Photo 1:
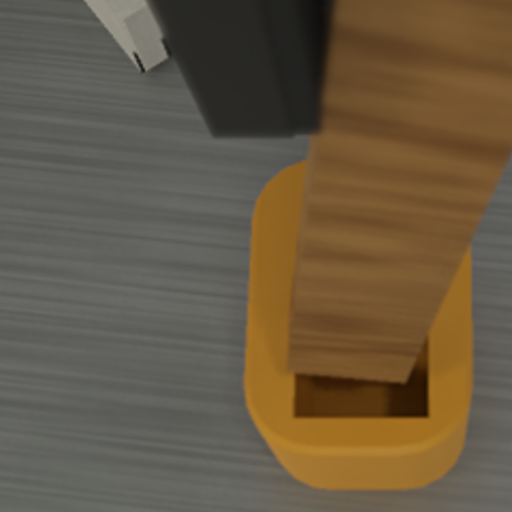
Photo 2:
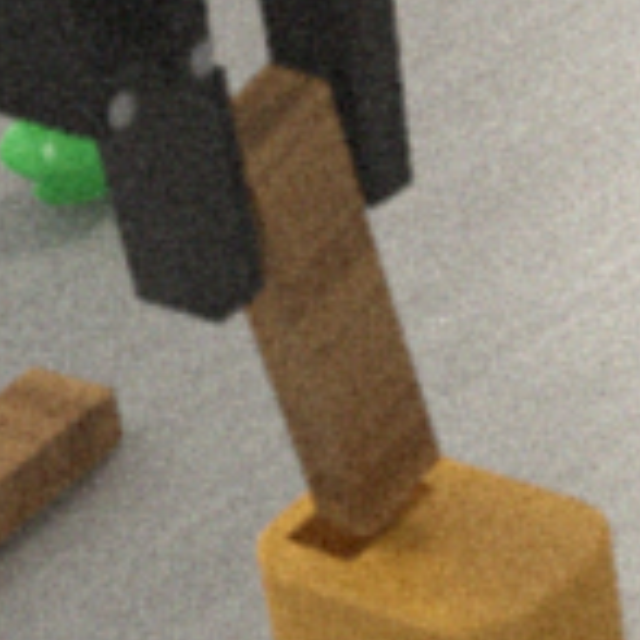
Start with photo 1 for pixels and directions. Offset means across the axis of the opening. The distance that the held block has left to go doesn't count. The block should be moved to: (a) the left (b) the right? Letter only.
b
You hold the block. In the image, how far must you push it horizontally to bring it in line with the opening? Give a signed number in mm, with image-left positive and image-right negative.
-1.3 mm
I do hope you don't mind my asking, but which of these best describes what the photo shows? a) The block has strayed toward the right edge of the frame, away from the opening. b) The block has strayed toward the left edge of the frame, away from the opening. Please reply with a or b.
b
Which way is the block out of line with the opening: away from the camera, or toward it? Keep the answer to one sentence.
It is out of line away from the camera.
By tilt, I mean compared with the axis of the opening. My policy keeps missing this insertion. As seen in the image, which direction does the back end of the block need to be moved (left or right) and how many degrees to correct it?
Left, 13 degrees
